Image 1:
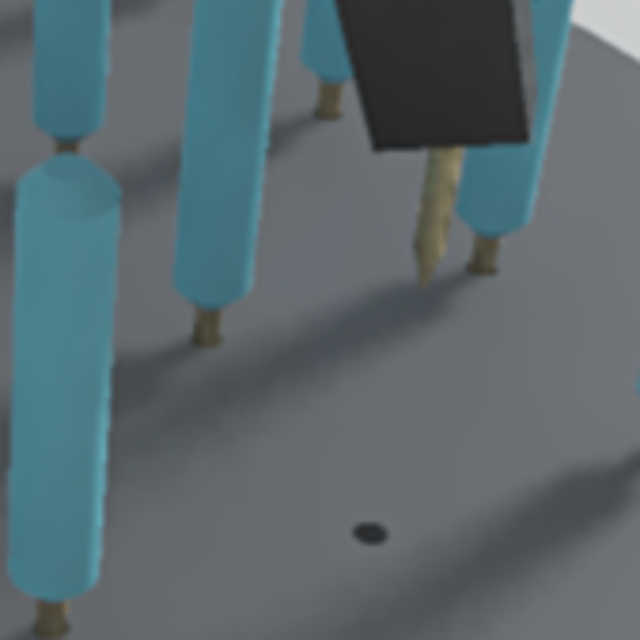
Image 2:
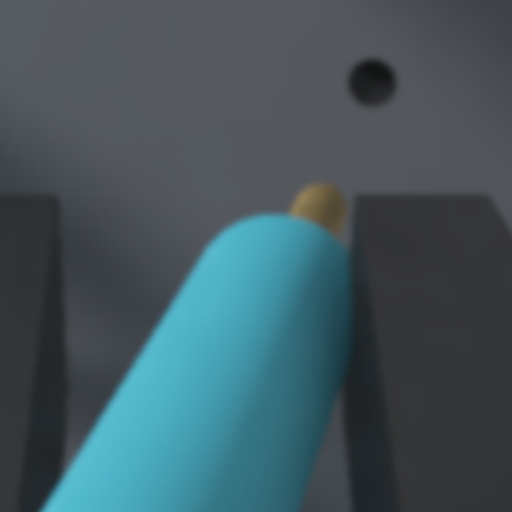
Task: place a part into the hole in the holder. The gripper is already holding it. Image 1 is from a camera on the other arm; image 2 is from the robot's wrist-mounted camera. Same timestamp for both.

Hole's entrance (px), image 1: (370, 533)
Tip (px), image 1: (422, 289)
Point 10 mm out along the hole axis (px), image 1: (385, 446)
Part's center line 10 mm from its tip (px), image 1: (440, 182)
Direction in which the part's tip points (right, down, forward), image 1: [-0.04, 0.66, 0.75]
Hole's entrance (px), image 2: (372, 83)
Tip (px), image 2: (332, 187)
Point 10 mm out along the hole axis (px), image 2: (353, 120)
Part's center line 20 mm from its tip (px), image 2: (269, 318)
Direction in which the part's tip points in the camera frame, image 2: [0.20, -0.38, 0.90]
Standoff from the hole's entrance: 27.1 mm
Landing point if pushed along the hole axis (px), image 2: (387, 71)
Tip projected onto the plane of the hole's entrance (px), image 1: (378, 541)

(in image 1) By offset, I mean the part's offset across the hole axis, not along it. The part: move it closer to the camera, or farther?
Farther

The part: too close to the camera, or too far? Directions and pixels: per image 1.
Too close

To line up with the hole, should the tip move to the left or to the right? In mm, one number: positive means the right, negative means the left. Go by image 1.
-0.8
